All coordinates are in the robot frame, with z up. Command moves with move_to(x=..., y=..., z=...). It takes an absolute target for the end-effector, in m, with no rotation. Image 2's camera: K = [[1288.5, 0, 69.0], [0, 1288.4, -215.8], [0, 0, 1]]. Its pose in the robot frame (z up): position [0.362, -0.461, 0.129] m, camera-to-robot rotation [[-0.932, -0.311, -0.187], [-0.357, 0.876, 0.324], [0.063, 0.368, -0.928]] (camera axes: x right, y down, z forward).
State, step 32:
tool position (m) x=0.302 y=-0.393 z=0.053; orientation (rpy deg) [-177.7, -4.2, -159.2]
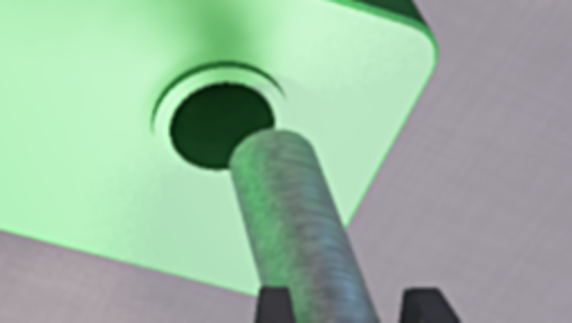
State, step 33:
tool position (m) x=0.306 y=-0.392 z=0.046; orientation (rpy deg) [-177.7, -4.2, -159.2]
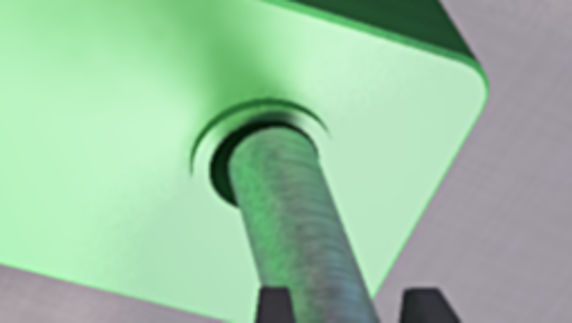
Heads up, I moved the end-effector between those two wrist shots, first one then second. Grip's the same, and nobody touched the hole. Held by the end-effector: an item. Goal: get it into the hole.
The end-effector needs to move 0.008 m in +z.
move_to(x=0.306, y=-0.392, z=0.054)
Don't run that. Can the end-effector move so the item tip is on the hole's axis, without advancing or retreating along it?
move_to(x=0.305, y=-0.389, z=0.046)
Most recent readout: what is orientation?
[-177.7, -4.2, -159.2]
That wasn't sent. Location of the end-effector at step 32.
x=0.302 y=-0.393 z=0.053
